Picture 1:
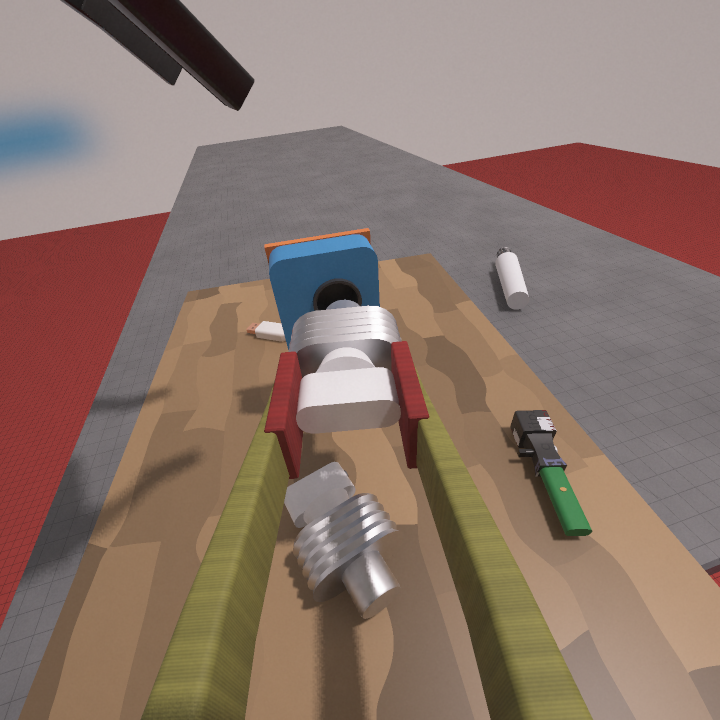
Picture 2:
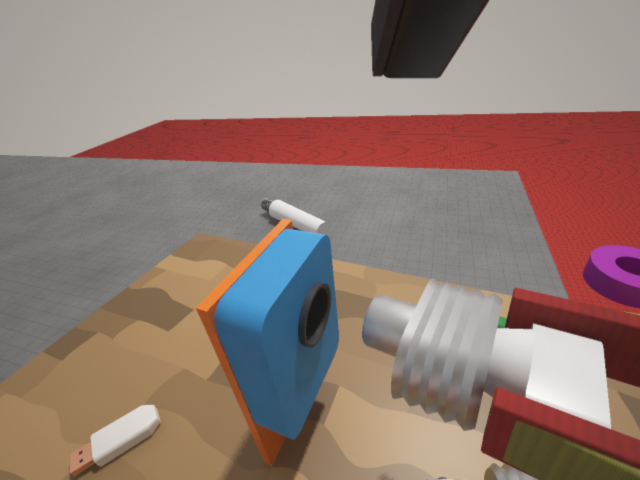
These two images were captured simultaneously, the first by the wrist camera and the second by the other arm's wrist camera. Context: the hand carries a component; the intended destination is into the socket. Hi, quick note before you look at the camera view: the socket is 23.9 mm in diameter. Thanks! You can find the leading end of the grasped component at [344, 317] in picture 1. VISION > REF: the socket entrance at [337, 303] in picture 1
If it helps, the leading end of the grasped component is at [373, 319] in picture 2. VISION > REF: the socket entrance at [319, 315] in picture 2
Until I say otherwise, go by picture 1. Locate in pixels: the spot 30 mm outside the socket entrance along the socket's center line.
[347, 332]
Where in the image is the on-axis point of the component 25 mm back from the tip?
[345, 344]
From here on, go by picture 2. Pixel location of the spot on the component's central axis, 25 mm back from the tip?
[436, 341]
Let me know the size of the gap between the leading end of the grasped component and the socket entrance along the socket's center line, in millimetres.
24
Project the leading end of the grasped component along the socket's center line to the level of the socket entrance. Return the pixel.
[317, 305]
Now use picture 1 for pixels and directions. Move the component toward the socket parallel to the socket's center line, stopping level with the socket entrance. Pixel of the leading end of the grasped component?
[336, 294]
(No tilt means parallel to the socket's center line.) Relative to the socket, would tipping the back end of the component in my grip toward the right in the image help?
Yes
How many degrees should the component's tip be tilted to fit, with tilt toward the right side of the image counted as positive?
-8°
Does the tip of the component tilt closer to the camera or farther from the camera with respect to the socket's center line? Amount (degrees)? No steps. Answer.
4 degrees farther
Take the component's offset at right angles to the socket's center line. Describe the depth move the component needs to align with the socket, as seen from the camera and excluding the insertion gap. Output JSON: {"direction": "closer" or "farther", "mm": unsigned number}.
{"direction": "farther", "mm": 6}
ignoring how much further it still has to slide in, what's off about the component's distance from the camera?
it's too close
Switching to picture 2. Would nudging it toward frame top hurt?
Yes
